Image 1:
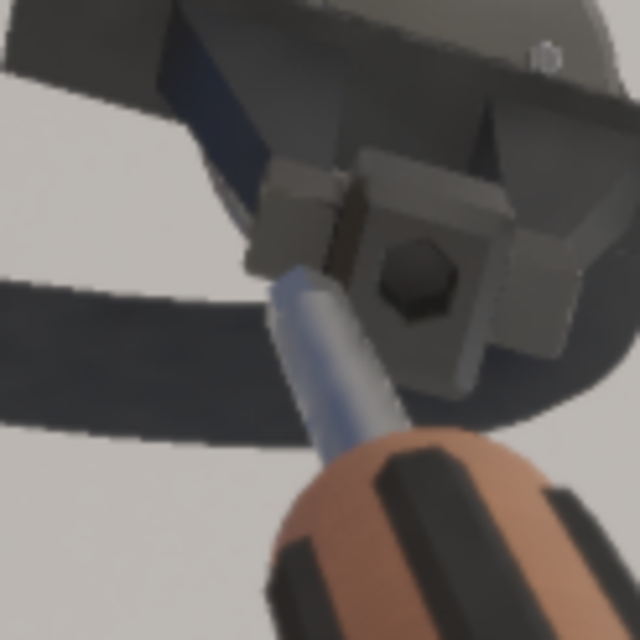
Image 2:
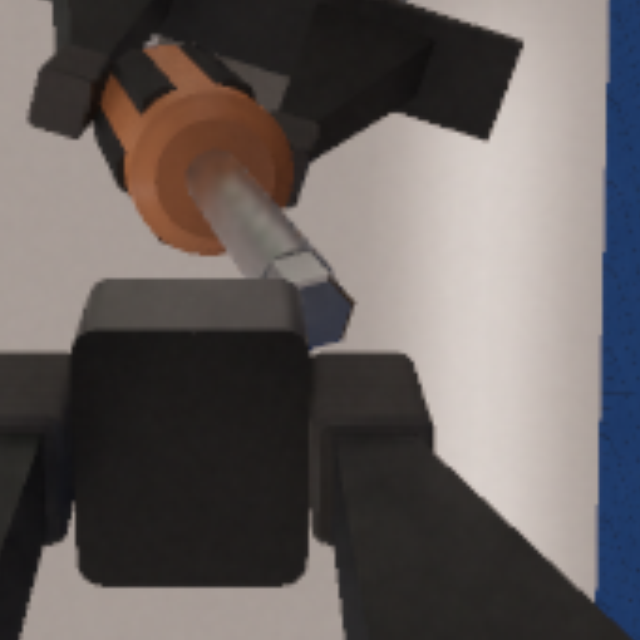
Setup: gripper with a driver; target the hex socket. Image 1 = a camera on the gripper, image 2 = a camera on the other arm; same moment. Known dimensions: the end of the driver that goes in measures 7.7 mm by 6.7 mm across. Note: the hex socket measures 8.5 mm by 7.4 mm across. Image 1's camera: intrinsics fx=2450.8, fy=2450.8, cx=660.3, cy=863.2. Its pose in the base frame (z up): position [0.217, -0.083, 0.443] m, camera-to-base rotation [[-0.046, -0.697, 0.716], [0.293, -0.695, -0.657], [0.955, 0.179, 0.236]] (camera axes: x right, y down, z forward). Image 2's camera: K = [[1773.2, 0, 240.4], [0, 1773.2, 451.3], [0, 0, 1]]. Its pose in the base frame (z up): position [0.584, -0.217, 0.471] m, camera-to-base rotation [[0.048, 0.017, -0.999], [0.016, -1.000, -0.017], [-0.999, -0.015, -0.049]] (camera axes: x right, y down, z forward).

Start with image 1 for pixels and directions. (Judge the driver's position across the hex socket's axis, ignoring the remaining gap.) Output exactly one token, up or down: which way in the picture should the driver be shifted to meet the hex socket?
down
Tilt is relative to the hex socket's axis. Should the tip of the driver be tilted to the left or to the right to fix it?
The tip should be tilted to the right.
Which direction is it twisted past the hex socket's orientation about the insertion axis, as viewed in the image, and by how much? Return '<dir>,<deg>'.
counterclockwise,17
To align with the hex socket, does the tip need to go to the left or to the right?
Right
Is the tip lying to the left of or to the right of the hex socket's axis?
Left
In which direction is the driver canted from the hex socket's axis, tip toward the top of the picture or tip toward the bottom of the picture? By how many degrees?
2 degrees up
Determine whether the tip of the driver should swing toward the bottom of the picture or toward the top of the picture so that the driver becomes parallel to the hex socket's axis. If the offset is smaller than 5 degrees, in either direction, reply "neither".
neither
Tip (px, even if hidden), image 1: (303, 304)
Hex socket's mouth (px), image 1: (416, 282)
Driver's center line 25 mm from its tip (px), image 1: (338, 383)
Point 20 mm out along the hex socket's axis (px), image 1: (418, 329)
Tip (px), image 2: (317, 314)
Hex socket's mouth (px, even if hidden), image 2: (196, 374)
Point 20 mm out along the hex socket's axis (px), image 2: (201, 311)
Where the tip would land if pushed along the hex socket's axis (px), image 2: (327, 378)
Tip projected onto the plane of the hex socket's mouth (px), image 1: (310, 256)
